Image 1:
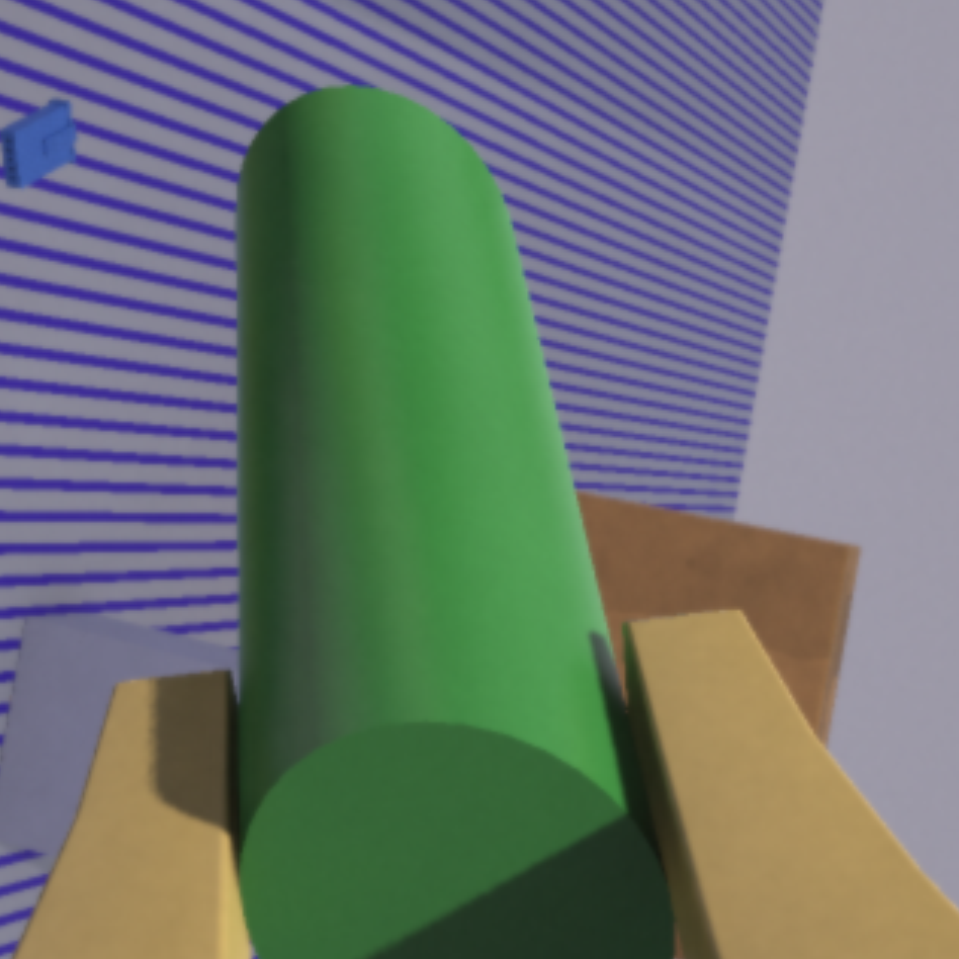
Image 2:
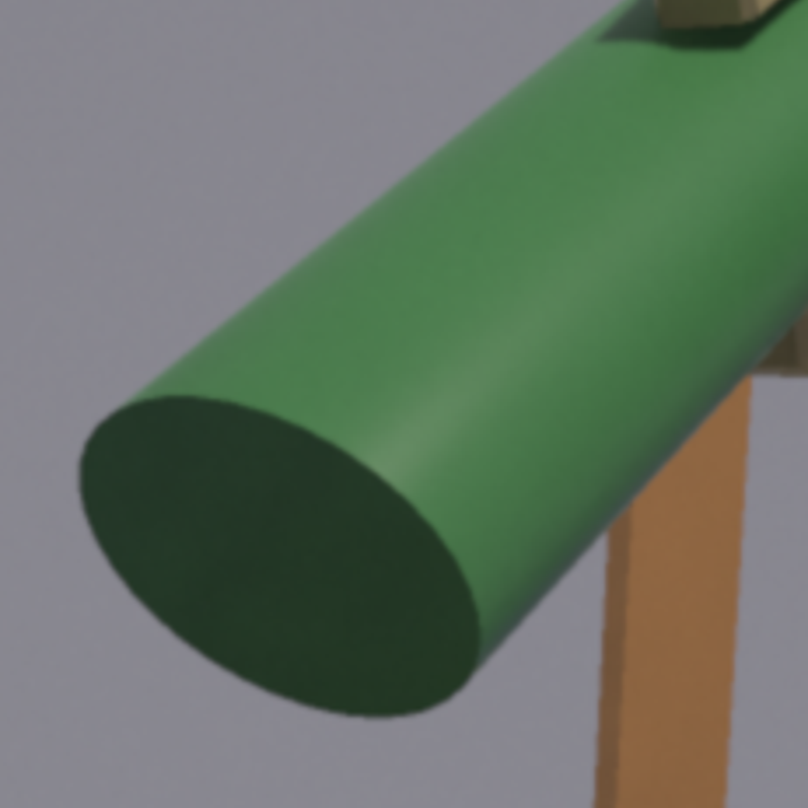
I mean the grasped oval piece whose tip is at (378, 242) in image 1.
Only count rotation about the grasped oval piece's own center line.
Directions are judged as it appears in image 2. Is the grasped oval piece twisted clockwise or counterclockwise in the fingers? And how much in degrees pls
clockwise, 17°
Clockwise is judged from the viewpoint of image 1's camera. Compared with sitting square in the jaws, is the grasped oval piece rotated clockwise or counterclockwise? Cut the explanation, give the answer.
counterclockwise
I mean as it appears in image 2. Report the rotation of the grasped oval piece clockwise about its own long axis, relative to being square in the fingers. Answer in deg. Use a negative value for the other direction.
17
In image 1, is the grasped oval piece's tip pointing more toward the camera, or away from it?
away
